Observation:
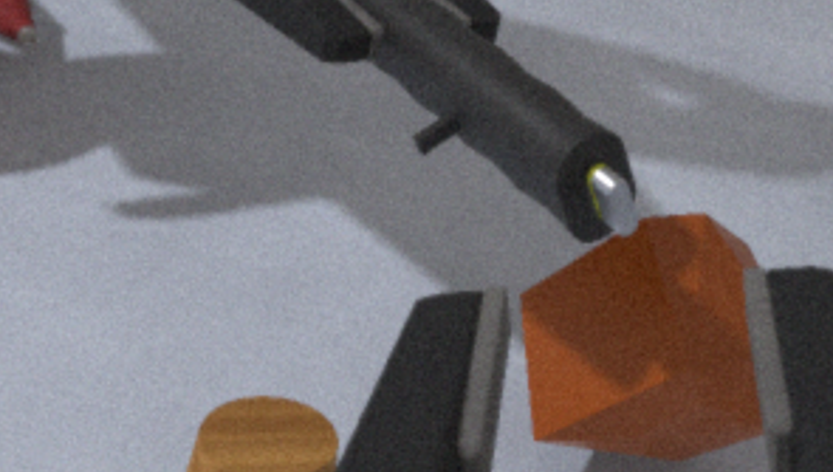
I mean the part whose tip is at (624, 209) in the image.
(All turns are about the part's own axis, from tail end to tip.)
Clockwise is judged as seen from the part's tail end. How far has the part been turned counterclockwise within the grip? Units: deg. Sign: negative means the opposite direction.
-31.4

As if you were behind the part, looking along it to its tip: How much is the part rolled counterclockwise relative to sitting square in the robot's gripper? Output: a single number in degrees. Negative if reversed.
-31.4

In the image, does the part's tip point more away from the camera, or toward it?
Toward

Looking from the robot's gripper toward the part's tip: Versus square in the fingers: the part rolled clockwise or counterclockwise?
Clockwise

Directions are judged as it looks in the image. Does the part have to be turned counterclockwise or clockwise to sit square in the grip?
Clockwise
